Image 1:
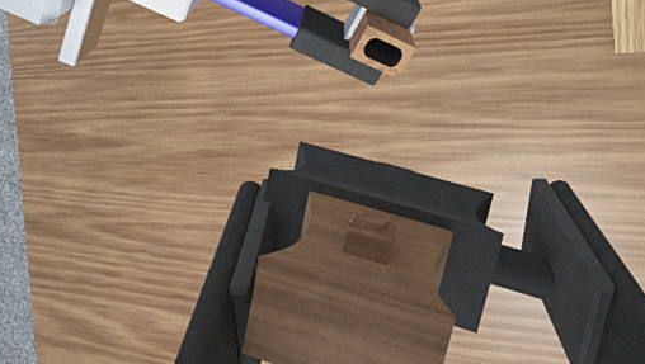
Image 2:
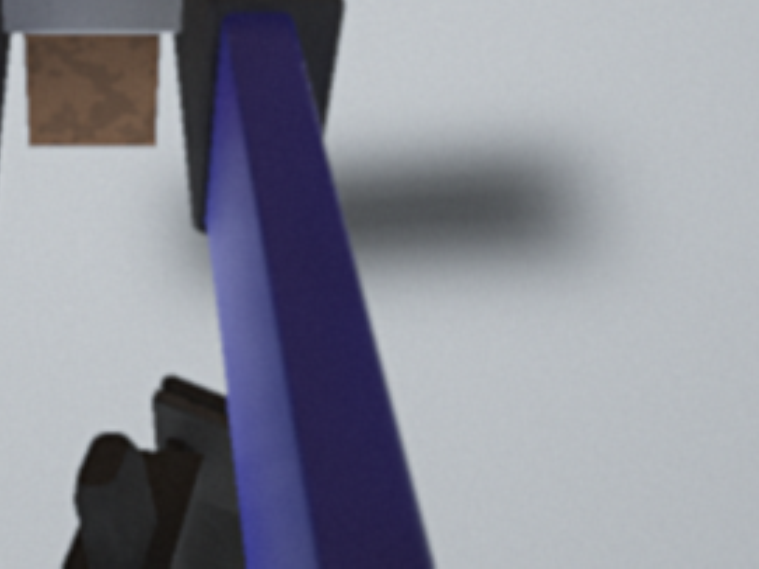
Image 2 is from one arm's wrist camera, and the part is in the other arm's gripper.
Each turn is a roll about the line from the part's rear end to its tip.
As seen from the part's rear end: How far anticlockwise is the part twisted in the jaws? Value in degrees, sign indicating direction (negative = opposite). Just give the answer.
-12
